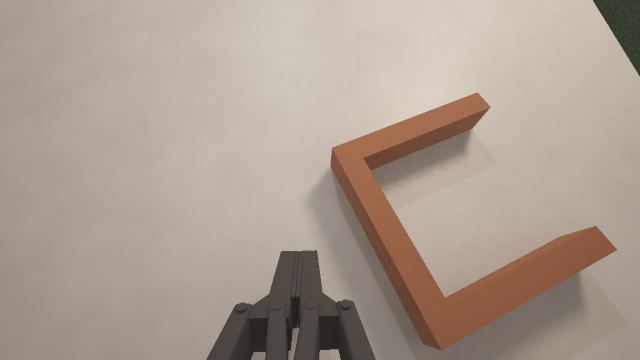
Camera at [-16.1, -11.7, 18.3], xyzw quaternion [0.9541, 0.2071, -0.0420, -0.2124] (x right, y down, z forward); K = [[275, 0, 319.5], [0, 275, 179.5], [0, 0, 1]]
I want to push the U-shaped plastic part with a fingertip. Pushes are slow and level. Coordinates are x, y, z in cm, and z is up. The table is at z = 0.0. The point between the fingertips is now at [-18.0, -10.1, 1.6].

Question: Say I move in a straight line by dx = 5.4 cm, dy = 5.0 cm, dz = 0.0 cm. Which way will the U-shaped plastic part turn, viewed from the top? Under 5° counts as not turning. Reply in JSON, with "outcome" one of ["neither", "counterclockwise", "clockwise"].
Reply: {"outcome": "neither"}

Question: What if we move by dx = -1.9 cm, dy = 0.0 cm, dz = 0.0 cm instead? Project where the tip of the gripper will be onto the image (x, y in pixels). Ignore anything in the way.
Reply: [271, 251]

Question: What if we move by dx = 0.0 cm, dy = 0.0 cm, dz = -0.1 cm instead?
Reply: [299, 264]

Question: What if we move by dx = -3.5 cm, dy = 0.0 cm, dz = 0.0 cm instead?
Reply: [248, 240]

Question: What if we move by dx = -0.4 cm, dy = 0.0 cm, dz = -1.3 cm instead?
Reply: [295, 265]

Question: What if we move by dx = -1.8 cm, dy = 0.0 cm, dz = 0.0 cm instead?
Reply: [272, 251]

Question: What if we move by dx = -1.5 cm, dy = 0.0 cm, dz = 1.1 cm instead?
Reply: [275, 250]
